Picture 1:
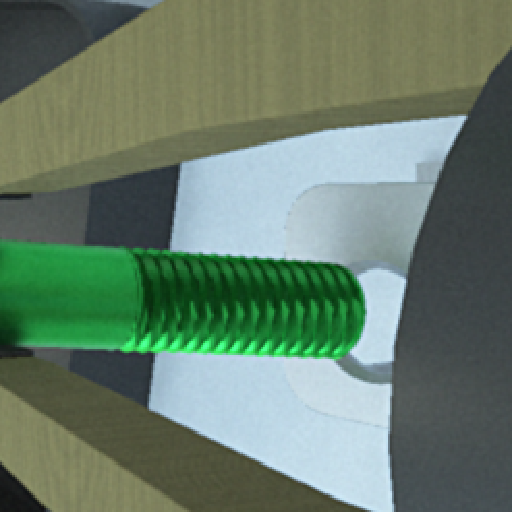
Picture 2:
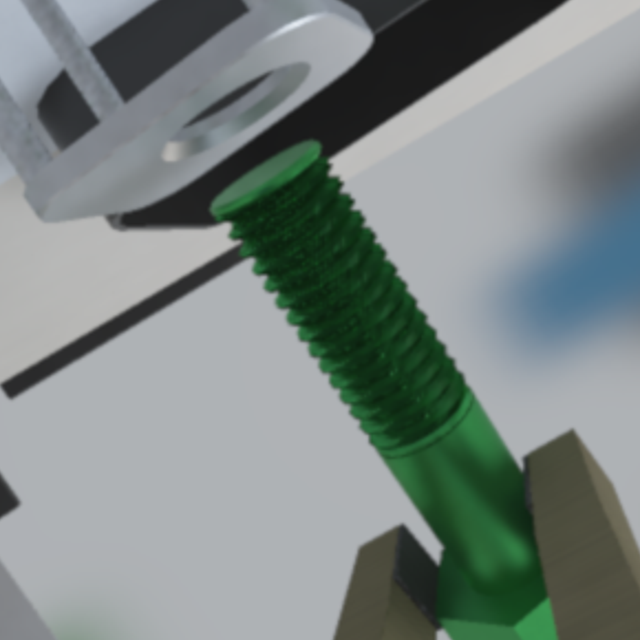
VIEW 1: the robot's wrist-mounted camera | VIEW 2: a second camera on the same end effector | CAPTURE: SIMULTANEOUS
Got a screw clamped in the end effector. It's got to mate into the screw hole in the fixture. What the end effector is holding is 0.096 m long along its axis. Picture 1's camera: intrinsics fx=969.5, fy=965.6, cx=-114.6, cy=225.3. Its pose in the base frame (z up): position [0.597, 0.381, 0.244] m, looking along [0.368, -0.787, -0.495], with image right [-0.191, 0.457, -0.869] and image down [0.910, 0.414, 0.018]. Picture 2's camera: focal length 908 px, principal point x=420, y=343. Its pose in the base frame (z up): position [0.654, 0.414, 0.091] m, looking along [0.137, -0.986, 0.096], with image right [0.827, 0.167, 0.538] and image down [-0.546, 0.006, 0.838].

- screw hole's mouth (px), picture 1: x=372, y=322
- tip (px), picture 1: x=333, y=310
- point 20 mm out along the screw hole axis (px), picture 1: x=307, y=328
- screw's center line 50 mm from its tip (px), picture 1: x=106, y=297
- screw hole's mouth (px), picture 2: x=237, y=113
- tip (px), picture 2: x=262, y=173
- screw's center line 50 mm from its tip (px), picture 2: x=426, y=424
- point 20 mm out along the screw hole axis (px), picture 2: x=312, y=229
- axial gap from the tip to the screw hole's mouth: 9 mm
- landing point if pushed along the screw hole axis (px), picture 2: x=230, y=123
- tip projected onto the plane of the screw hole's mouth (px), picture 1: x=360, y=308
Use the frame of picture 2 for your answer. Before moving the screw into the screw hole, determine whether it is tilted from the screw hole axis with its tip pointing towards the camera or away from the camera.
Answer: towards
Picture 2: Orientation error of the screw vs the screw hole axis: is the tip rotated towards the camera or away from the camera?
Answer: towards
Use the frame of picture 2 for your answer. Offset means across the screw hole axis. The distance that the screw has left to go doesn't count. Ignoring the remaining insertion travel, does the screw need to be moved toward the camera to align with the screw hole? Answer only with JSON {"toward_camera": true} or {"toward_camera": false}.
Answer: {"toward_camera": true}
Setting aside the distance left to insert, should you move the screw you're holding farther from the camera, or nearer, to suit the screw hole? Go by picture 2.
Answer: Nearer
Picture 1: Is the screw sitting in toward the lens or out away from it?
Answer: out
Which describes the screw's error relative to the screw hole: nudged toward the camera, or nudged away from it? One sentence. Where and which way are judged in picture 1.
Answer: It's nudged away from the camera.
